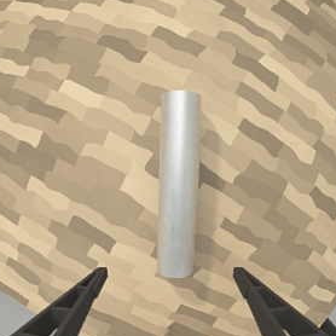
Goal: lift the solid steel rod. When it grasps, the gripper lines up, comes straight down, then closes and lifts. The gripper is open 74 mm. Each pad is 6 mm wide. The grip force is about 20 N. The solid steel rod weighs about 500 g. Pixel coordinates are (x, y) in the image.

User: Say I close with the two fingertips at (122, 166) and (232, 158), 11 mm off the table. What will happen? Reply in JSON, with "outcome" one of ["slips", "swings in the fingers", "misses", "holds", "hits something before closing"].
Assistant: {"outcome": "holds"}
